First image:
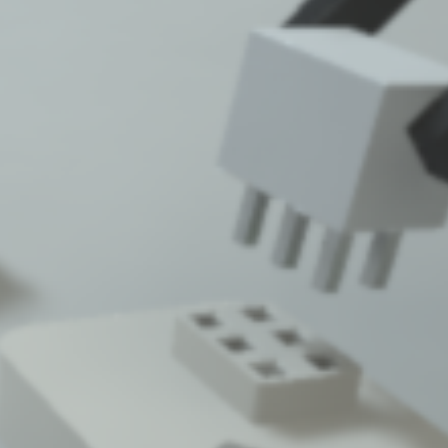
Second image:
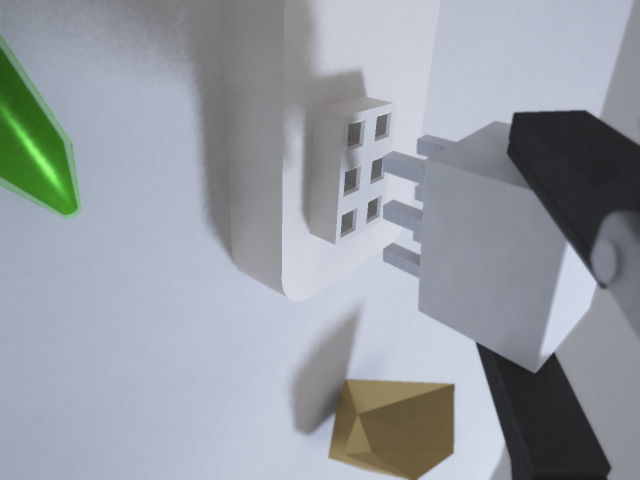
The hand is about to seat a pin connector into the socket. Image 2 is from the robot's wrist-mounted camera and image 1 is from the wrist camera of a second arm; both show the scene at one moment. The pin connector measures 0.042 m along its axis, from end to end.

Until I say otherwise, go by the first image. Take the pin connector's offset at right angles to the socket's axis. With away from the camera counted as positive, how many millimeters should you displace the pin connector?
-3.8 mm

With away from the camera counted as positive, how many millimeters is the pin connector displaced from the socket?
3.8 mm

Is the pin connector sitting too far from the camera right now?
Yes

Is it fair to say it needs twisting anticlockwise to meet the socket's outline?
No

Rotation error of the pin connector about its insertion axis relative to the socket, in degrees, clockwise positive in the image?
-8

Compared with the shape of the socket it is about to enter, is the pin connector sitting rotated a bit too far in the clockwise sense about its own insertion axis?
No

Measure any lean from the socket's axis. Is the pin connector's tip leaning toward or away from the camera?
It's leaning toward the camera.

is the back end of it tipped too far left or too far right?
right

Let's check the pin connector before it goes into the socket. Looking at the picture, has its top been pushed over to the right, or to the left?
Right

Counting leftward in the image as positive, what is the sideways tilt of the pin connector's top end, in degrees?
-6°

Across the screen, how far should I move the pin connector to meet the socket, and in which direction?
5.3 mm to the left

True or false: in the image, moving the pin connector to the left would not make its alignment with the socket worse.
True
